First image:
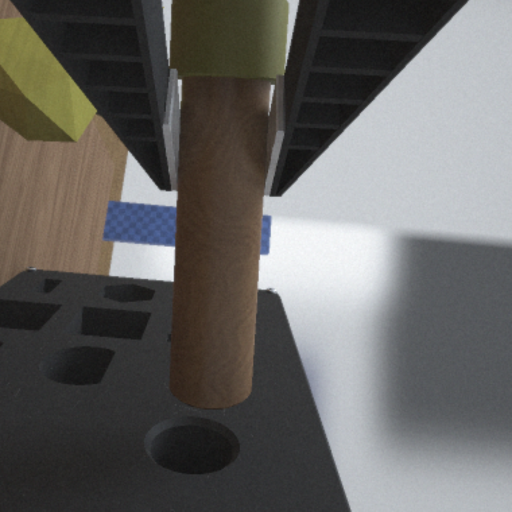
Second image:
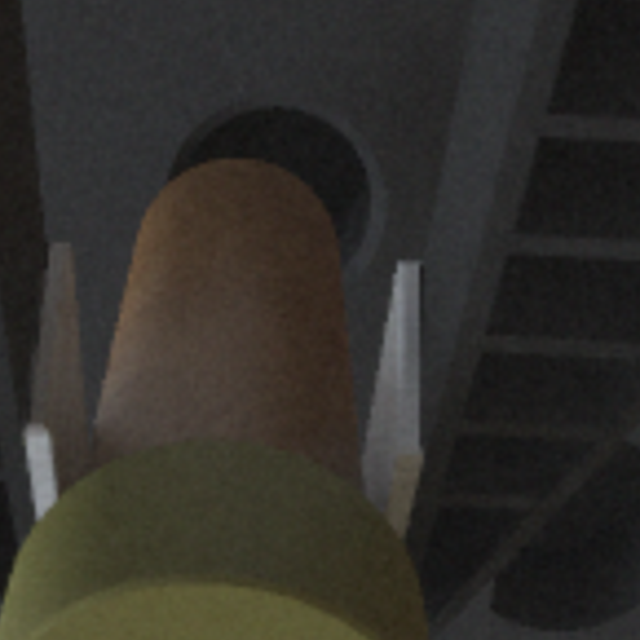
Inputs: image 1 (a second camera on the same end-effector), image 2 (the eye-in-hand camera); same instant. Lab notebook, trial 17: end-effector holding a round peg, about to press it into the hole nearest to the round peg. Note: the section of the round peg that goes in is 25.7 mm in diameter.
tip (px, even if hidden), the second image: (237, 256)
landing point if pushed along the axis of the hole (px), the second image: (245, 213)
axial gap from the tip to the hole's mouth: 17.5 mm
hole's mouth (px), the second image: (275, 208)

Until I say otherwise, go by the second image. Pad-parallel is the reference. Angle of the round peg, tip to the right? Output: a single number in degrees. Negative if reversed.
0.0
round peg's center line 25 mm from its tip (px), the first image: (214, 312)
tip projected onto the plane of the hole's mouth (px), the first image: (205, 441)
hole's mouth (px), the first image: (192, 442)

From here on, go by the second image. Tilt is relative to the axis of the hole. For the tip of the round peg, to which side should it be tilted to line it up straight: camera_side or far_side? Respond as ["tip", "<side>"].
["tip", "camera_side"]
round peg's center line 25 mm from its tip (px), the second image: (233, 324)
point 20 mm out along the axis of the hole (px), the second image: (268, 257)

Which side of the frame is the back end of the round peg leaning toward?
Right

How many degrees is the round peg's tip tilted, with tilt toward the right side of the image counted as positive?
-2.1°

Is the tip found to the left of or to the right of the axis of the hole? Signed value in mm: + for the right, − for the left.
-3.9

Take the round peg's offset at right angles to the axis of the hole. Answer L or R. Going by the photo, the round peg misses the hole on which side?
L
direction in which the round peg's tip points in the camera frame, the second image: [0.02, -0.50, 0.86]
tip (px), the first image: (210, 389)

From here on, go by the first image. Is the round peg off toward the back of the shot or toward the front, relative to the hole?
Toward the back

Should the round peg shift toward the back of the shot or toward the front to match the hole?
Toward the front
